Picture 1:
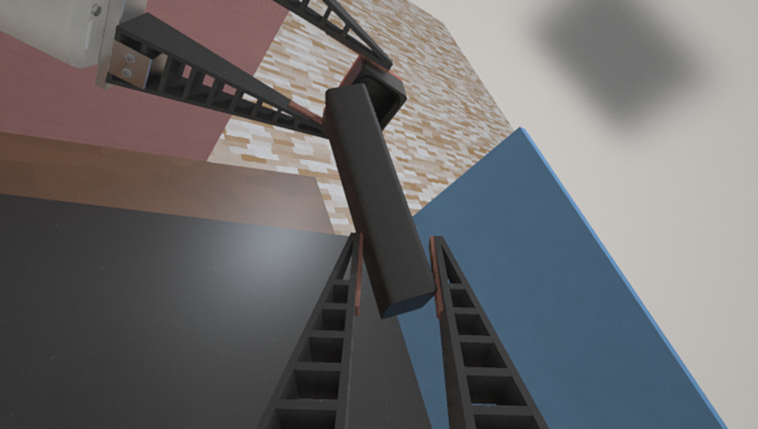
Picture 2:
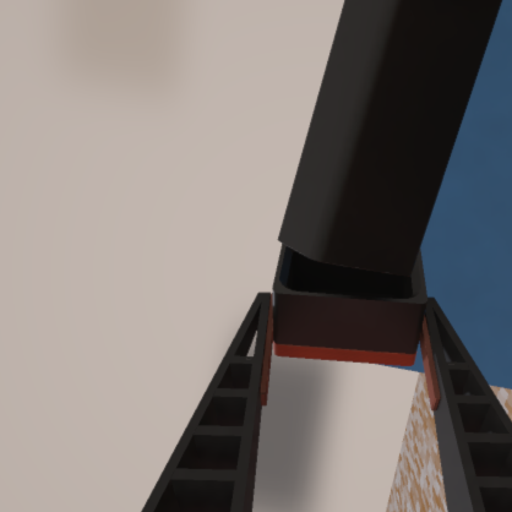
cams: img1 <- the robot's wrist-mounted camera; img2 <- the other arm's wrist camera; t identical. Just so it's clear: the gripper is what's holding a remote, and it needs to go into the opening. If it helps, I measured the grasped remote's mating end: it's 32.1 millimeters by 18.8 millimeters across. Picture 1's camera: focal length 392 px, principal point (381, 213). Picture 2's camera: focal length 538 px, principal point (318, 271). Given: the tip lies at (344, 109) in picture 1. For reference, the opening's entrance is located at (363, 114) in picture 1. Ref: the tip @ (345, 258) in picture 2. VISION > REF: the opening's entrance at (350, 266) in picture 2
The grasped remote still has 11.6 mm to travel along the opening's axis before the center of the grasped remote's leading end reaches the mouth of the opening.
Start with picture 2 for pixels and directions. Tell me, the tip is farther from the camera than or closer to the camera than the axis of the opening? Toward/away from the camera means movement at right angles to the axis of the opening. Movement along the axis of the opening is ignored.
Closer
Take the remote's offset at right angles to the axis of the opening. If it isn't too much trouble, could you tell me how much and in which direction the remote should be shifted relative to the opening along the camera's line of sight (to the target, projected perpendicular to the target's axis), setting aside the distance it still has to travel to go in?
12.4 mm away from the camera
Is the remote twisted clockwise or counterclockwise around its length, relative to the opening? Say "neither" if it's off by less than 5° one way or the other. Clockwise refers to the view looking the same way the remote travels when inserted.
Counterclockwise
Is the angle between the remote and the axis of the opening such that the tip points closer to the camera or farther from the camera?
Closer
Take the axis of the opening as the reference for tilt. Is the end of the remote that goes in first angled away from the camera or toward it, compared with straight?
toward
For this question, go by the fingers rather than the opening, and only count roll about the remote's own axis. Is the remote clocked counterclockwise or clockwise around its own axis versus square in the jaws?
Clockwise
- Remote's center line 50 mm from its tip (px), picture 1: (373, 200)
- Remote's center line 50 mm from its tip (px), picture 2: (407, 54)
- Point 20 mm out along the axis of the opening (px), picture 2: (356, 204)
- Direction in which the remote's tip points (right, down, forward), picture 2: [-0.28, 0.94, 0.19]
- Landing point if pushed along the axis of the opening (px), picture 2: (342, 294)
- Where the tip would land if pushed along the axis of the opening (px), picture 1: (344, 99)
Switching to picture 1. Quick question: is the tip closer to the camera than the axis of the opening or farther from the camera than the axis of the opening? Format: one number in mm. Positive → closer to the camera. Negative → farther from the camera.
8.6
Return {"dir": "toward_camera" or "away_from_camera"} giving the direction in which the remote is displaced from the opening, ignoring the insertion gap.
{"dir": "toward_camera"}
